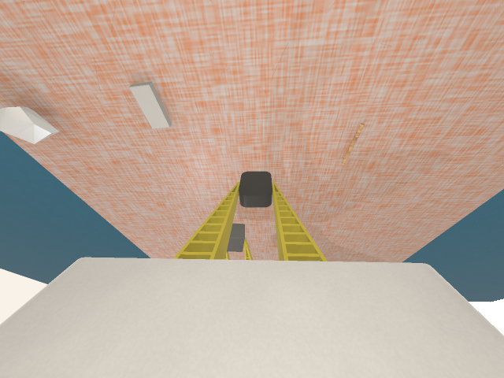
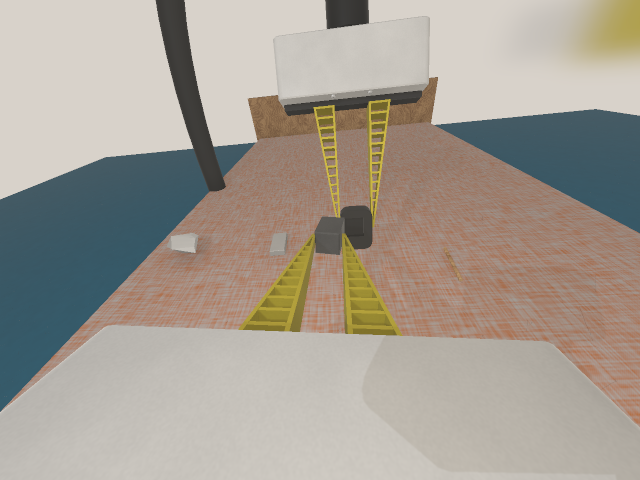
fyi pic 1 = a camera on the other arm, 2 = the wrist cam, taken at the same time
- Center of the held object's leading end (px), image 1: (236, 230)
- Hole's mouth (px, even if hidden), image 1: (253, 196)
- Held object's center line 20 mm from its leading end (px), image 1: (235, 239)
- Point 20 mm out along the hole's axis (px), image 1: (254, 210)
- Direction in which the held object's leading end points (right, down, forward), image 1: [0.12, -0.73, -0.67]
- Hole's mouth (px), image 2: (354, 227)
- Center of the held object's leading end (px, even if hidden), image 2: (333, 226)
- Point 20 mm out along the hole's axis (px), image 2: (355, 234)
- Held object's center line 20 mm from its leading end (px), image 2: (329, 237)
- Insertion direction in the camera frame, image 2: [0.07, -0.40, 0.91]
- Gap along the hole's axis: 36.1 mm
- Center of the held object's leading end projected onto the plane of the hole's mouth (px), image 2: (333, 214)
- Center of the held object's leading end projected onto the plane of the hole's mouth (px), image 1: (233, 205)
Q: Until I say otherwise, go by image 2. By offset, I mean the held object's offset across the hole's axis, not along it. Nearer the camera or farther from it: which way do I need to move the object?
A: Farther from it.
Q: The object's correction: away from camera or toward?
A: Away from the camera.
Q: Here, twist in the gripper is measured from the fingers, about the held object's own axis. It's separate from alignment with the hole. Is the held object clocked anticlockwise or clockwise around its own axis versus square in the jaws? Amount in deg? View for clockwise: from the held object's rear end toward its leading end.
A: 1 degree anticlockwise
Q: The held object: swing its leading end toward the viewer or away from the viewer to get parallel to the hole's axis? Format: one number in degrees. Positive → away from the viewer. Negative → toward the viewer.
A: 6
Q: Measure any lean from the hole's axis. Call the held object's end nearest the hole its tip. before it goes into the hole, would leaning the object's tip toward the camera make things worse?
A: yes
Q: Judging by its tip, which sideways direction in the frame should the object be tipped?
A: Left
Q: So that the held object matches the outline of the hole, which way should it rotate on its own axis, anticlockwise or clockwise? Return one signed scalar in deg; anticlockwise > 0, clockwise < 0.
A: 4
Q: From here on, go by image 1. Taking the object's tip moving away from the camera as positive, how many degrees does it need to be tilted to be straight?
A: 7°
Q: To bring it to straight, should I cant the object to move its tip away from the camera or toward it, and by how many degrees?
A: Tip away from the camera, 7°
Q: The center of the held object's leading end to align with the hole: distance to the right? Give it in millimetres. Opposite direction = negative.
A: 22.3
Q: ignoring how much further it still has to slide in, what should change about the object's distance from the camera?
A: make it farther
